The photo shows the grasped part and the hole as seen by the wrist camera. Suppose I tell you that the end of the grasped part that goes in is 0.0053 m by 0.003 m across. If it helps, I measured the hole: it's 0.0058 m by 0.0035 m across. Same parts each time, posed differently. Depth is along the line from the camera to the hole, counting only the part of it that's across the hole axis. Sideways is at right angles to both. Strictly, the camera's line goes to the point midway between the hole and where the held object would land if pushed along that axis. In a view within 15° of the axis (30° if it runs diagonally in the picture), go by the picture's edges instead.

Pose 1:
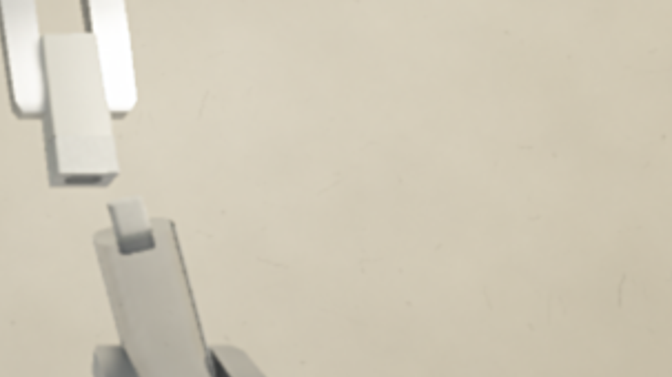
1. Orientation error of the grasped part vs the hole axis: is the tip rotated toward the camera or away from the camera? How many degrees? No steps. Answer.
31.2° toward
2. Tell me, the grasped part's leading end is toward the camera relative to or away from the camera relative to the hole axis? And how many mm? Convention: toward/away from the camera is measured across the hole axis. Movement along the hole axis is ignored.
3.2 mm away
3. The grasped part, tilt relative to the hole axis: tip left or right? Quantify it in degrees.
6.3° left
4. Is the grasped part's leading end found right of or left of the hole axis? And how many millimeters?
5.5 mm right
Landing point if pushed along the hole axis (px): (121, 182)

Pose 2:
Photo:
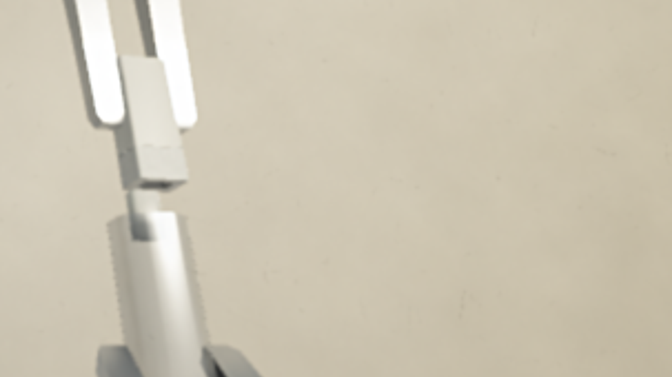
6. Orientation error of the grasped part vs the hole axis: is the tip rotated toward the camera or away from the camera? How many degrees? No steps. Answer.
0.2° away
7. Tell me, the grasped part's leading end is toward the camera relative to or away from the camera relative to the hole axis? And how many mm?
5.9 mm toward
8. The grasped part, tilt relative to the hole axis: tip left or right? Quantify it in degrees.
0.1° right
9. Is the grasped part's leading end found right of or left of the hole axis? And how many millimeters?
2.4 mm left
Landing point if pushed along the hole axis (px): (138, 176)

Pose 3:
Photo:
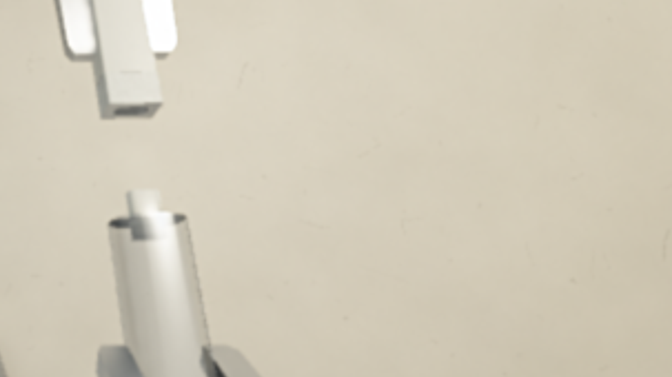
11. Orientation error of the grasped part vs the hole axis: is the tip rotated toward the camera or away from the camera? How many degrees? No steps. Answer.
1.0° toward
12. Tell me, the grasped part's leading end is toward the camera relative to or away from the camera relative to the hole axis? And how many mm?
1.3 mm away
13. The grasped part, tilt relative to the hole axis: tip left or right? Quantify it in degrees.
0.4° right
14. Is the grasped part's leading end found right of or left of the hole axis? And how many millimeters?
0.5 mm left
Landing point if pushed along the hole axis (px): (128, 114)

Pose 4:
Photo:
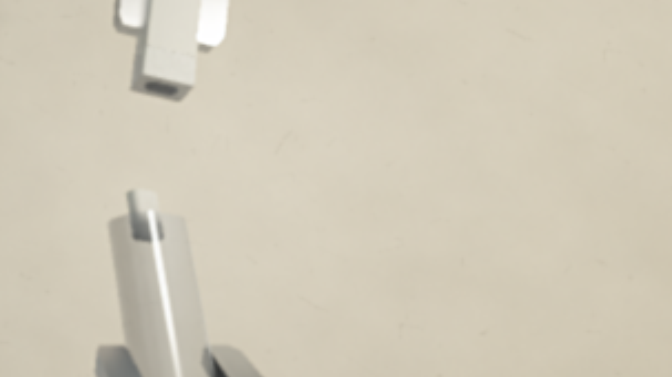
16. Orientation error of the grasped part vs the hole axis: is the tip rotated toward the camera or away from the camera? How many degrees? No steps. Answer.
4.8° toward
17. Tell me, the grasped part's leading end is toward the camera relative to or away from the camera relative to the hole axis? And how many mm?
0.8 mm toward
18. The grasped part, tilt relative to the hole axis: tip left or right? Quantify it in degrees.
14.6° left
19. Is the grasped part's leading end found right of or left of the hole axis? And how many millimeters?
1.3 mm left
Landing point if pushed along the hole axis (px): (153, 85)

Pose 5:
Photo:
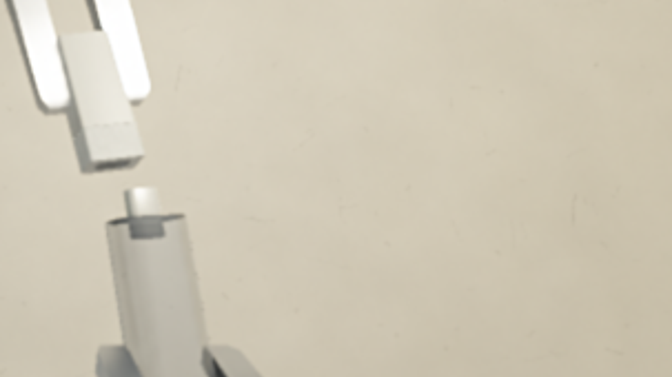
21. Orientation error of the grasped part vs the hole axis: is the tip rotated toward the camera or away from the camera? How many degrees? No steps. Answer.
6.1° toward
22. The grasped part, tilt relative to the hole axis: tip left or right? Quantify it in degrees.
6.1° right
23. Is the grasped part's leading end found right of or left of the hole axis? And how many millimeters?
3.1 mm right
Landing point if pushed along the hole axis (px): (131, 161)
